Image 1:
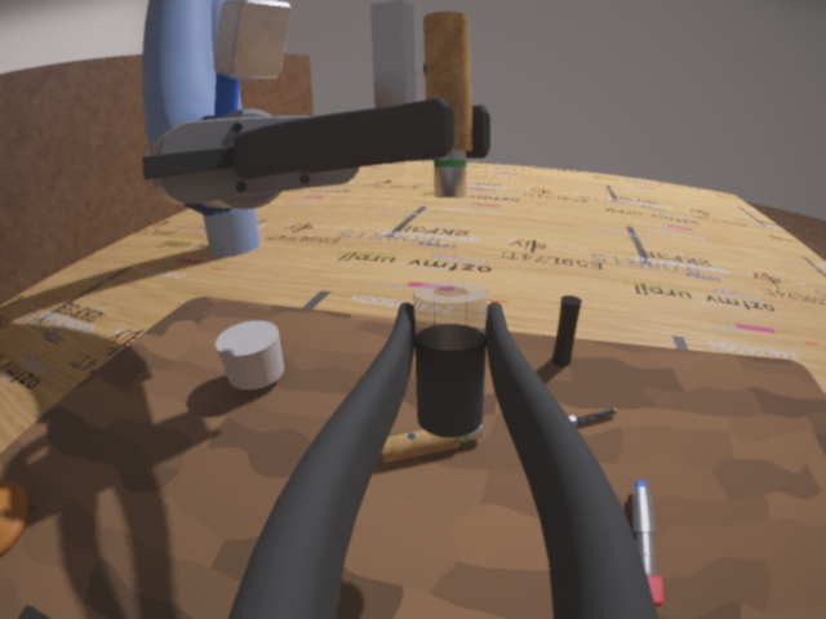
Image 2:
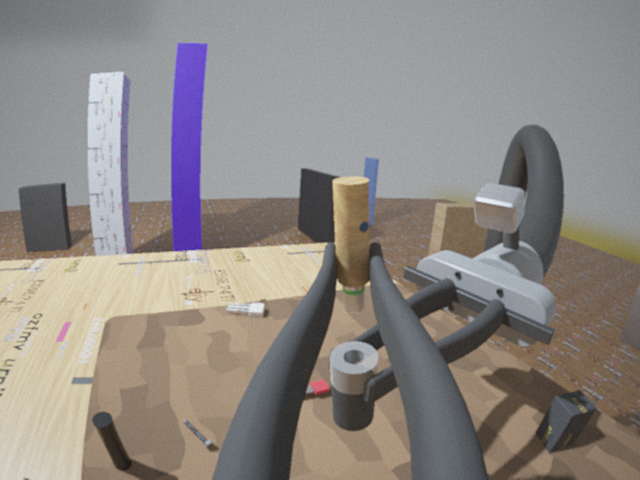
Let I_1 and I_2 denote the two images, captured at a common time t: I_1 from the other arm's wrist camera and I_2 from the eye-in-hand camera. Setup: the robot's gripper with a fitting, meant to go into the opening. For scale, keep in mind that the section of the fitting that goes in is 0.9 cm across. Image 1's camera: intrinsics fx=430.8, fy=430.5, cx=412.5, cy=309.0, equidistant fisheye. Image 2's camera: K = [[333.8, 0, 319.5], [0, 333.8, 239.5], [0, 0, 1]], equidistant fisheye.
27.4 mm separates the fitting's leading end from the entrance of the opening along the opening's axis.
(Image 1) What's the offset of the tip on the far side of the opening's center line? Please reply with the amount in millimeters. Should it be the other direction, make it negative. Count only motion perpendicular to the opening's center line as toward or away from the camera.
0.2

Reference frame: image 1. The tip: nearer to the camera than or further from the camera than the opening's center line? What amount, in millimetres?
further, 0.2 mm
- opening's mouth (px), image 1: x=450, y=291
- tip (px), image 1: x=450, y=196
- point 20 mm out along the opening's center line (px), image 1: x=449, y=223
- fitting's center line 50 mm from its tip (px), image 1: x=446, y=23
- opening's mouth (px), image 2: x=354, y=356
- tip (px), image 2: x=353, y=307
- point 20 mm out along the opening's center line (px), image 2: x=354, y=321
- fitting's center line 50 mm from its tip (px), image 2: x=350, y=185
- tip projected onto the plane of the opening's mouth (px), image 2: x=353, y=356
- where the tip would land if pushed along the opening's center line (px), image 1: x=451, y=291
